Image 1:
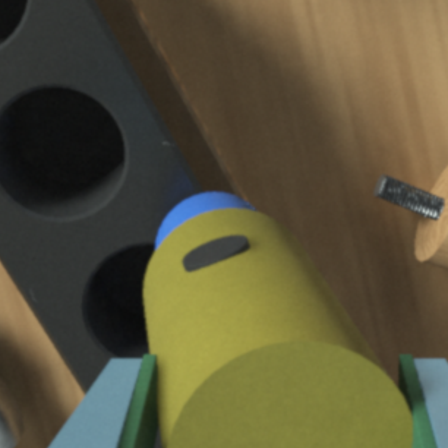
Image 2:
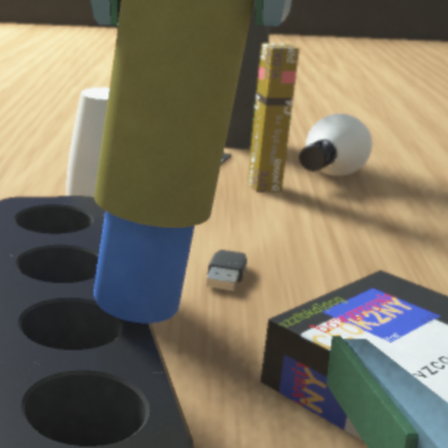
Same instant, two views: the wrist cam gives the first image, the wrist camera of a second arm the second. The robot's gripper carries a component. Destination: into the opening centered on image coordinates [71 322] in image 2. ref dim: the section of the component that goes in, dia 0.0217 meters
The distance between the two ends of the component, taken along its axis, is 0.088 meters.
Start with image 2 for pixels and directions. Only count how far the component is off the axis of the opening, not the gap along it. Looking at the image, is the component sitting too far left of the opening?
No
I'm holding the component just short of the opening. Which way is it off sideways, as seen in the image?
Right.
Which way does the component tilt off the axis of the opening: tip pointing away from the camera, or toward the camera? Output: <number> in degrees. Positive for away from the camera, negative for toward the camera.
0
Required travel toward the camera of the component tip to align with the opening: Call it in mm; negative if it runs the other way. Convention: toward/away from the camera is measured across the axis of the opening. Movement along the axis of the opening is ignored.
8
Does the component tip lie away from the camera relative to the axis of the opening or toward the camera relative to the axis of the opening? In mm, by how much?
8 mm away
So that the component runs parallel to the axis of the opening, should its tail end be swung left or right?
left
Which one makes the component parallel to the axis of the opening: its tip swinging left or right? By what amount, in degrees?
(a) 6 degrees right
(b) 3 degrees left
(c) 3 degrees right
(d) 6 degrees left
a
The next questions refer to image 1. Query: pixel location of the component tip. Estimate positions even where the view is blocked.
(213, 247)
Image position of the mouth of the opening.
(150, 307)
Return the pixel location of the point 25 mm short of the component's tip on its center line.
(228, 287)
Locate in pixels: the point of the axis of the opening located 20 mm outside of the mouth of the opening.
(144, 347)
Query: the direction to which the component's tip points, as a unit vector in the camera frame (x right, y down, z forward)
[-0.16, -0.21, 0.96]
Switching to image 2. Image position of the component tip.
(135, 302)
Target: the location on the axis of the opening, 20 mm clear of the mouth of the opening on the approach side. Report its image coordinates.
(72, 247)
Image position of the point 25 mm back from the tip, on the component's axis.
(151, 210)
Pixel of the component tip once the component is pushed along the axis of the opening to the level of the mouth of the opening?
(135, 310)
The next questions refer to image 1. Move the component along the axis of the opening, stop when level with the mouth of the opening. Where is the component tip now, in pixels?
(213, 243)
